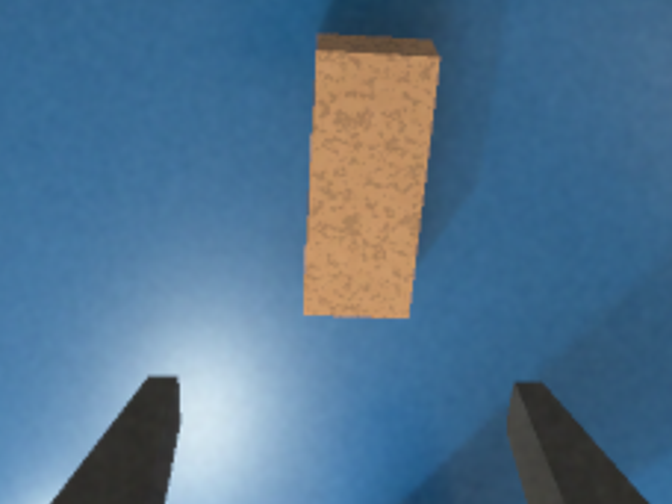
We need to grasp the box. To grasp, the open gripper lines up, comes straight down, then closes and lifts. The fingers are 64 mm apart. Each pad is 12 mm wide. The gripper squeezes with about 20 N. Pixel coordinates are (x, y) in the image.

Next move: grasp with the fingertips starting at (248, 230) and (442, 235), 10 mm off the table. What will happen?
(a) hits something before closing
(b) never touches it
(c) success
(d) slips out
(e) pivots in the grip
c
